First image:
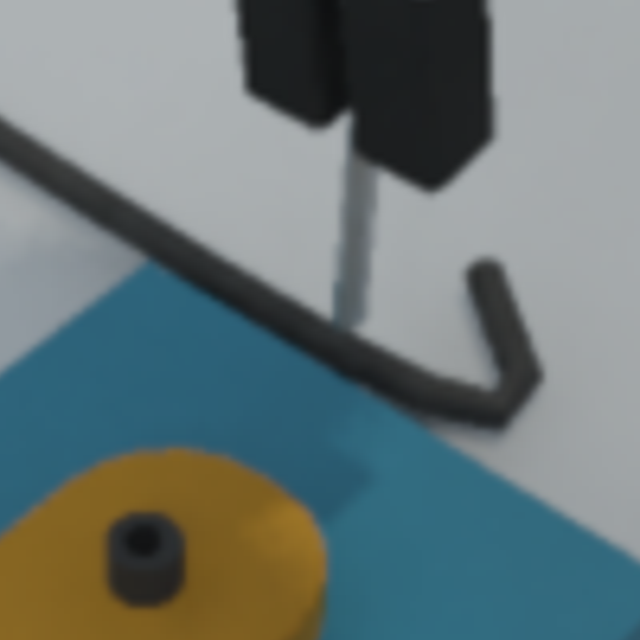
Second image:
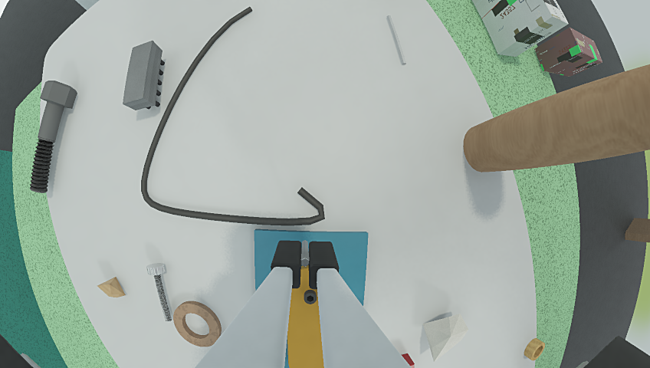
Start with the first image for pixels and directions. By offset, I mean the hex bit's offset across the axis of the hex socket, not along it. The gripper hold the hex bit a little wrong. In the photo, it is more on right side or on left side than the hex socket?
Right side
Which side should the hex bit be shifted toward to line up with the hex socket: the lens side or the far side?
the lens side
